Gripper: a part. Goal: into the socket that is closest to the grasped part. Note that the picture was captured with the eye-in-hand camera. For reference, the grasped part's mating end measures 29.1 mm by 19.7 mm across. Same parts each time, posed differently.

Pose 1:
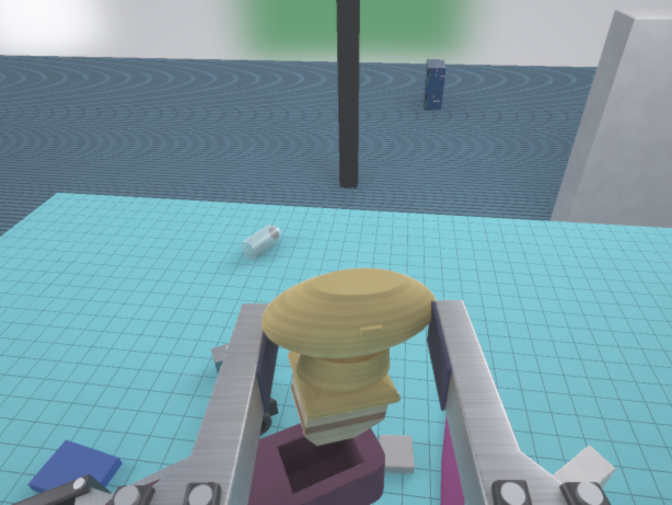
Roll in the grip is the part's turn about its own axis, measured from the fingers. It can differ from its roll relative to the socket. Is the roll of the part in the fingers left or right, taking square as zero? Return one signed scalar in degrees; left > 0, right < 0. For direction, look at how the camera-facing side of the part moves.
-19.4

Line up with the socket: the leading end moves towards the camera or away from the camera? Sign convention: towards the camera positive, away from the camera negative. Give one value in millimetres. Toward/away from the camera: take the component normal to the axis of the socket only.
-2

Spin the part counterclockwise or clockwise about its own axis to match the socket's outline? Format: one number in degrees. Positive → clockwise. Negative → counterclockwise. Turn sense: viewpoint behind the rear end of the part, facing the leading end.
-5.0

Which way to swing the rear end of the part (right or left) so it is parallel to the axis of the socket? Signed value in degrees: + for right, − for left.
-9.4

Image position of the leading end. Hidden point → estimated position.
(332,429)

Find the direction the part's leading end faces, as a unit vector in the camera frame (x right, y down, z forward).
[-0.13, 0.86, 0.50]

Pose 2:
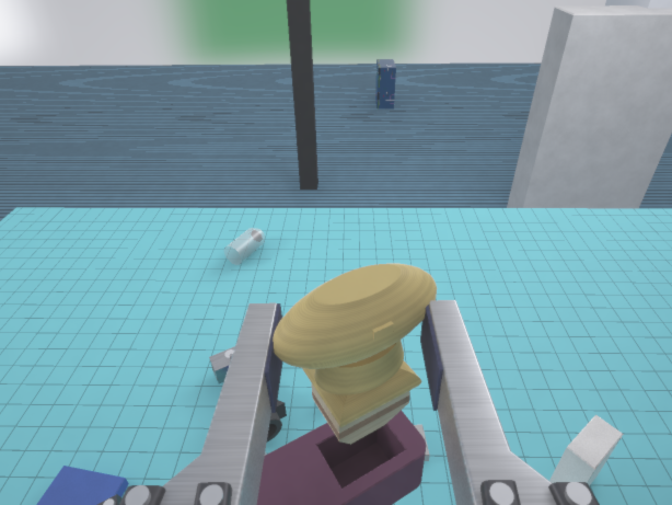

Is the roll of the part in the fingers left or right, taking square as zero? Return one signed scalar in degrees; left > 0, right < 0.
-30.5

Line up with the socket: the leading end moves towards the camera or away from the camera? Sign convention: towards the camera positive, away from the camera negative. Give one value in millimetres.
0

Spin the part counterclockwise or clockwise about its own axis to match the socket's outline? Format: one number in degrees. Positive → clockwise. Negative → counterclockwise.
0.0

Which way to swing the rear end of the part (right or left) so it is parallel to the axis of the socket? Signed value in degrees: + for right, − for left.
+0.1

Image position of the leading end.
(360,423)

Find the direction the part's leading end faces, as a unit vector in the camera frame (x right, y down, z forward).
[0.03, 0.83, 0.55]

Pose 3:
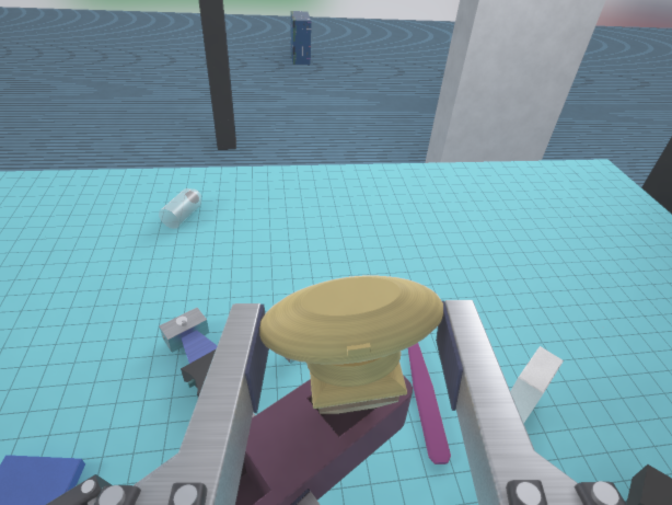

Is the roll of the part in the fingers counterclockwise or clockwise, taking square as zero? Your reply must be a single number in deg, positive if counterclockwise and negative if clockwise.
+7.9

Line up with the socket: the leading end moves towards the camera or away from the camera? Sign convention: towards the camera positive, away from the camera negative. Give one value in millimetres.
-2

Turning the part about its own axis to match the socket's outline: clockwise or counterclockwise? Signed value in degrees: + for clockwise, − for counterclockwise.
-32.0

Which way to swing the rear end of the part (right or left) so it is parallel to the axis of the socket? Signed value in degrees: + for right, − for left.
+3.9

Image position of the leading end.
(355,398)

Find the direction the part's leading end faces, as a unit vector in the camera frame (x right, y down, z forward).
[0.04, 0.69, 0.73]
